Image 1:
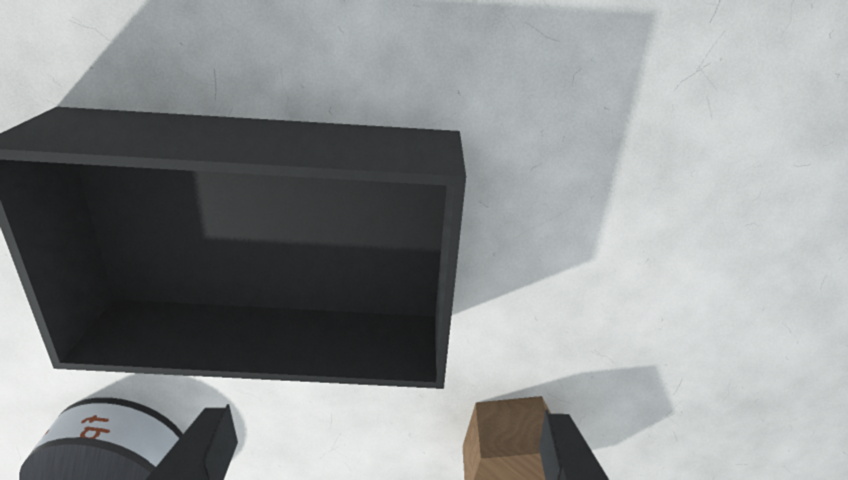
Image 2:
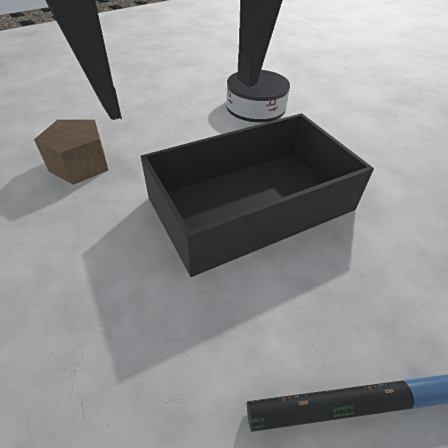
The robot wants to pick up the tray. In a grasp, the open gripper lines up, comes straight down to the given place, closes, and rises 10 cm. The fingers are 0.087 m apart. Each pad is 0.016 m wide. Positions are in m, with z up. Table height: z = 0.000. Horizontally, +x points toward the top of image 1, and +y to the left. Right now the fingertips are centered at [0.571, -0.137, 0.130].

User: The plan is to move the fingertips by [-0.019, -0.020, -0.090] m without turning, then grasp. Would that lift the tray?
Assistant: Yes

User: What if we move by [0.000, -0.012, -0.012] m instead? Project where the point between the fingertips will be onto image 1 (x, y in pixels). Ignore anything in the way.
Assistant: [428, 393]

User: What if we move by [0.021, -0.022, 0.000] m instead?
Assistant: [469, 371]
